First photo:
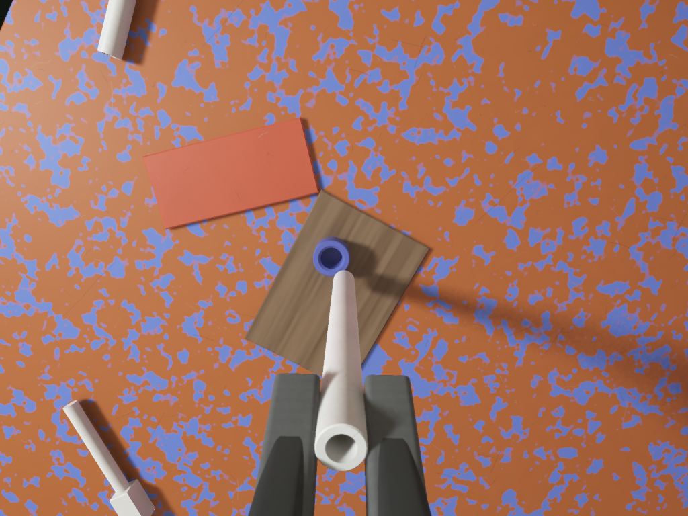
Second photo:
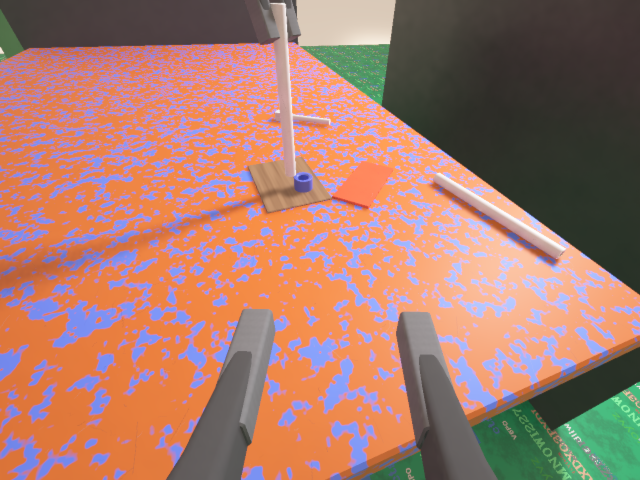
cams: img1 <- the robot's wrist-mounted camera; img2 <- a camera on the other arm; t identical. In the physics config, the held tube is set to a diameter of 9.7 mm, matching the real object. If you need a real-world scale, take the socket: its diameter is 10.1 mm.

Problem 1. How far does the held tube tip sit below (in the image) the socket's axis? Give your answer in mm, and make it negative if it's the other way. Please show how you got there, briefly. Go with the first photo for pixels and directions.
Tip at (343, 280), socket at (331, 258)
Gap along the axis ≈ 1.4 mm
Pushed straight in, it lands at (343, 279)
Its miss has a component of 21.0 px down in the image
Scale that way ≈ 2.1 px/mm
Offset = 21.0 / 2.1 = 10.0 mm
Answer: 10.0
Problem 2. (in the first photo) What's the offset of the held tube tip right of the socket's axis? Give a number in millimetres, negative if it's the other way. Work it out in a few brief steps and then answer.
Tip at (343, 280), socket at (331, 258)
Gap along the axis ≈ 1.4 mm
Pushed straight in, it lands at (343, 279)
Its miss has a component of 12.5 px right
Scale that way ≈ 2.16 px/mm
Offset = 12.5 / 2.16 = 5.8 mm
Answer: 5.8
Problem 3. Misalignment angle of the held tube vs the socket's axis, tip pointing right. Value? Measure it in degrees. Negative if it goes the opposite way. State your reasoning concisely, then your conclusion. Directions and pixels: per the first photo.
Tip at (343, 280)
50 mm back along its center line: (343, 316)
If it were straight, that would be at (343, 316)
The difference has a component of 0.0 px right
At about 2.87 px/mm, that's 0.0 / 2.87 = 0.0 mm
Its tail end leans asin(0.0 / 50) = 0° that way
Answer: 0
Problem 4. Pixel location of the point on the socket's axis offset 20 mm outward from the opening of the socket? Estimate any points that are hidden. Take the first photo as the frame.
(329, 268)
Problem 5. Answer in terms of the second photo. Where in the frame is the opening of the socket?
(303, 176)
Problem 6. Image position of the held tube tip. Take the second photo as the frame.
(290, 174)
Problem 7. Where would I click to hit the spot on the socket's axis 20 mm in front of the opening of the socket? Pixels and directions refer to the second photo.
(302, 156)
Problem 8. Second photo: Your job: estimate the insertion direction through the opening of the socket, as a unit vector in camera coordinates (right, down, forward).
[-0.03, 0.75, 0.66]
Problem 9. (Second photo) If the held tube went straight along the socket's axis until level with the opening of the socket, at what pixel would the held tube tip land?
(290, 175)
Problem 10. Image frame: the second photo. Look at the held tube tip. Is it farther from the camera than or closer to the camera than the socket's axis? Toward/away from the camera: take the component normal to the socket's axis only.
farther
